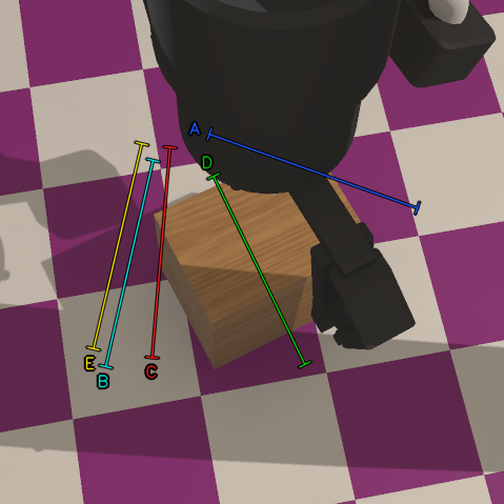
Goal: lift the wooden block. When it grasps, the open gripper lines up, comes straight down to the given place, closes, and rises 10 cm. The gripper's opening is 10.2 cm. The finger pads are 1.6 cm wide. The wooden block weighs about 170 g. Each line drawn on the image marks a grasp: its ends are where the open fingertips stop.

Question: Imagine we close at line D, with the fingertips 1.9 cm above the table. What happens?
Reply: It's held firmly, and lifts cleanly.
